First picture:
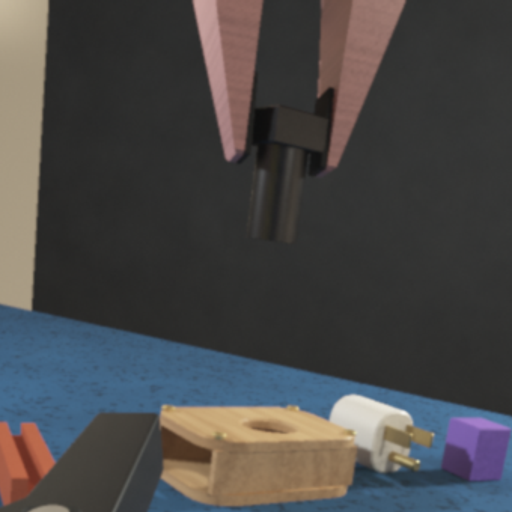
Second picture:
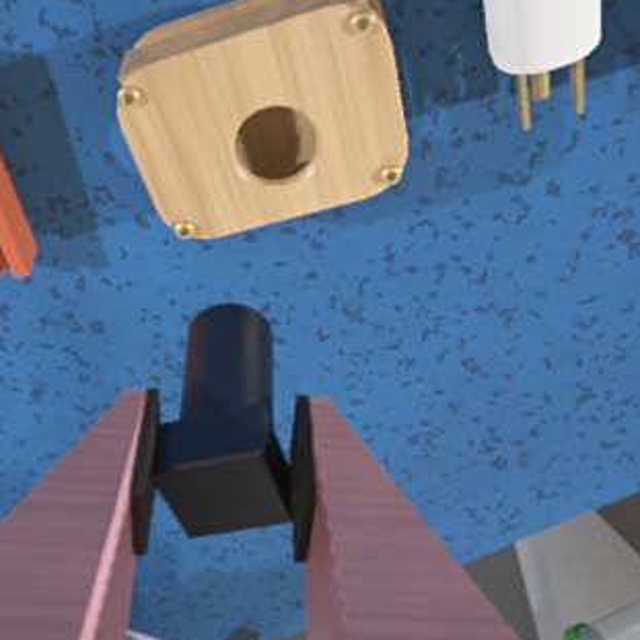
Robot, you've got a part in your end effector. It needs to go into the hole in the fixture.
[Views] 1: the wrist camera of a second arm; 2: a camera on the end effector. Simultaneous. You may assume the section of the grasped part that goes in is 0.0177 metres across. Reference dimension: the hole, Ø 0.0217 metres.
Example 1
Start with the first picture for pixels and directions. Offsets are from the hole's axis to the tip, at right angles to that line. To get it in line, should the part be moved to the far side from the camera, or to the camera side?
To the far side from the camera, 7.9 mm.
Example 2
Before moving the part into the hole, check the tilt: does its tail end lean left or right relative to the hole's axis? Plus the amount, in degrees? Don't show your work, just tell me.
0°
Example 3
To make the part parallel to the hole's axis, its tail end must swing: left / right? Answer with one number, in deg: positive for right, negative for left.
0
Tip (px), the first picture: (271, 240)
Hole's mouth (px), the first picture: (269, 425)
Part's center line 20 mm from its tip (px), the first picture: (279, 181)
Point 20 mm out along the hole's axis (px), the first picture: (276, 373)
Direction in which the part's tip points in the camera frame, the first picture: [-0.14, 0.96, 0.24]
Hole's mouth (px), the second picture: (275, 149)
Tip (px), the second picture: (230, 337)
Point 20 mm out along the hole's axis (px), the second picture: (276, 190)
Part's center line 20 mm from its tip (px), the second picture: (227, 406)
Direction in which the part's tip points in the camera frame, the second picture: [0.03, -0.74, 0.67]
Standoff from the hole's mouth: 67.5 mm
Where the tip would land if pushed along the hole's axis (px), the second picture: (238, 168)
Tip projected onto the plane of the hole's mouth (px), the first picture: (248, 427)
